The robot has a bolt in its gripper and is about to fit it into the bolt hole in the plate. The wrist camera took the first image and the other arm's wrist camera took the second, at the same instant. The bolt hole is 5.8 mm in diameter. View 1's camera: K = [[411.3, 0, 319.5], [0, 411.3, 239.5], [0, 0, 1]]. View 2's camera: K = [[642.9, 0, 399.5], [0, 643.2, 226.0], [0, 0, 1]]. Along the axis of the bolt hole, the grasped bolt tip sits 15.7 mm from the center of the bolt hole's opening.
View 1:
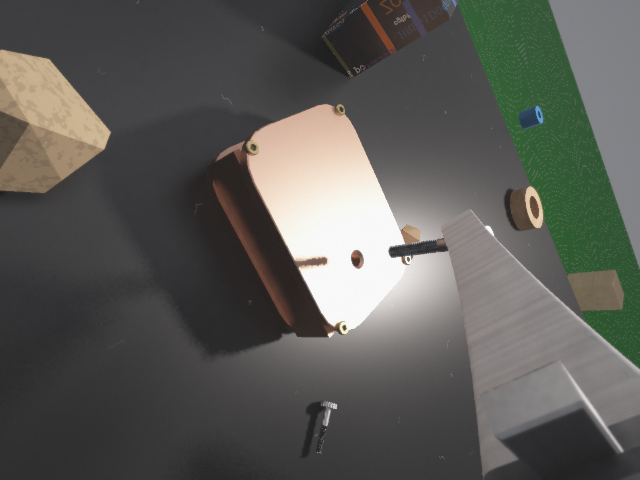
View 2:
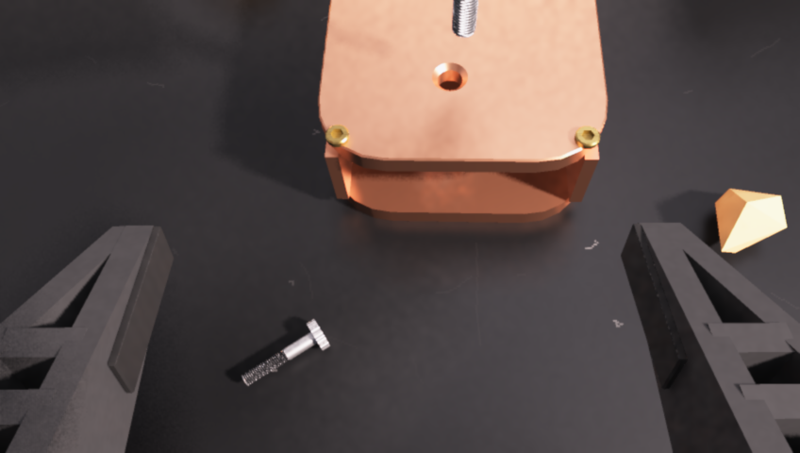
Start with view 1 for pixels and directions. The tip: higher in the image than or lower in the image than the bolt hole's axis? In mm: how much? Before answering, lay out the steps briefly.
Tip at [391, 252], bolt hole at [357, 259]
Gap along the axis ≈ 15.7 mm
Pushed straight in, it lands at [361, 257]
Its miss has a component of 1.4 px up in the image
Scale that way ≈ 2.42 px/mm
Offset = 1.4 / 2.42 = 0.6 mm
=> higher, 0.6 mm

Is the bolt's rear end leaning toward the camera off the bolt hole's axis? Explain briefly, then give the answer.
Tip at [391, 252]
20 mm back along its center line: [438, 245]
If it were straight, that would be at [436, 244]
The difference has a component of 1.0 px away from the camera
At about 1.48 px/mm, that's 1.0 / 1.48 = 0.7 mm
Its rear end leans asin(0.7 / 20) = 2° that way, so its tip points toward the camera
=> no

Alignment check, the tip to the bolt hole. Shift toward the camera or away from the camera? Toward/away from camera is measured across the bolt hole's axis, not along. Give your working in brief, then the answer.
View 1: tip at [391, 252], bolt hole at [357, 259]
View 2: tip at [463, 28], bolt hole at [450, 76]
Let g be the gap along the axis, d the offset away from view 1's camera, and s the offset downward in view 1
s ≈ -0.6 mm
In view 1 it looks 13.4 mm out along the axis: 0.75 g + 0.66 d = 13.4
In view 2 it looks 2.6 mm across the axis (right is positive): 0.92 d - 0.38 s = 2.6
Solving: g = 15.6 mm, d = 2.6 mm
=> toward
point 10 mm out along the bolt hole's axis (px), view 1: [376, 256]
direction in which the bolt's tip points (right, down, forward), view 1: [-0.71, 0.13, 0.70]
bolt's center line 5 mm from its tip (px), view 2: [464, 11]
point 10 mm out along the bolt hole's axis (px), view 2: [450, 46]
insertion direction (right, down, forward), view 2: [0.06, 0.44, 0.90]
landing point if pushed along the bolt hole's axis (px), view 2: [461, 78]

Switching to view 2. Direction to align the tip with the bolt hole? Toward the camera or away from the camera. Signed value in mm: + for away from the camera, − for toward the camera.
0.4

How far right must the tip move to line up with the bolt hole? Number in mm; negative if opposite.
-2.6

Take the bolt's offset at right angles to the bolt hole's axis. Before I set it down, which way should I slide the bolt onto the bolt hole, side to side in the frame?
Left
